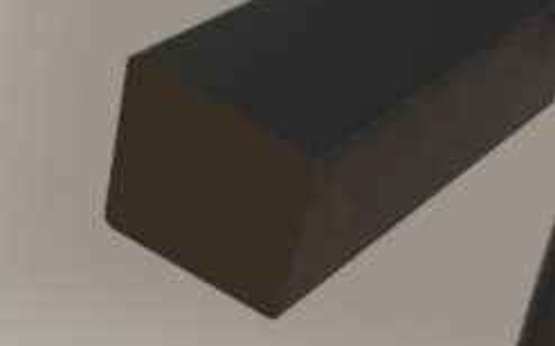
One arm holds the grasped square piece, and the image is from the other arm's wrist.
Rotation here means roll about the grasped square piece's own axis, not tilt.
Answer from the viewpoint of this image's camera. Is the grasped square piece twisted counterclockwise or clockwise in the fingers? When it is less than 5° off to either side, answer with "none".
clockwise
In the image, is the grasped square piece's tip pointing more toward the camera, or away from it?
toward
